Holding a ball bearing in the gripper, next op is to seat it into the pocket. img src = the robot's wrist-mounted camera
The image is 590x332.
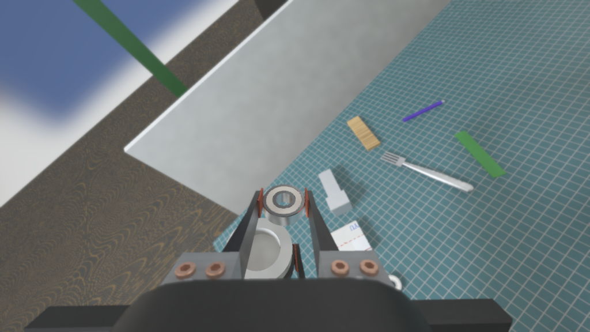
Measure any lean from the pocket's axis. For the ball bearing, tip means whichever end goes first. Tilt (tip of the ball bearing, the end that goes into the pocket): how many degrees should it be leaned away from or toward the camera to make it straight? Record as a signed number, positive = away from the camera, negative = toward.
6°
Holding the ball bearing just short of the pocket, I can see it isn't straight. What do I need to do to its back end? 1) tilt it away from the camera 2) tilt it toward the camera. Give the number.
2
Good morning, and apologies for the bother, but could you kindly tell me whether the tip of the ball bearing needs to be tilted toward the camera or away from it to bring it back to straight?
Away
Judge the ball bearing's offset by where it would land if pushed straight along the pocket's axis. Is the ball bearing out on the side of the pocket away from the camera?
Yes
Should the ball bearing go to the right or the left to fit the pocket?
It should go to the left.
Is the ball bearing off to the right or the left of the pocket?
It's off to the right.
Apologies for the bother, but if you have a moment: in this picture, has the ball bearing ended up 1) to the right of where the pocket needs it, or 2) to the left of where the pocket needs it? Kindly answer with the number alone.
1
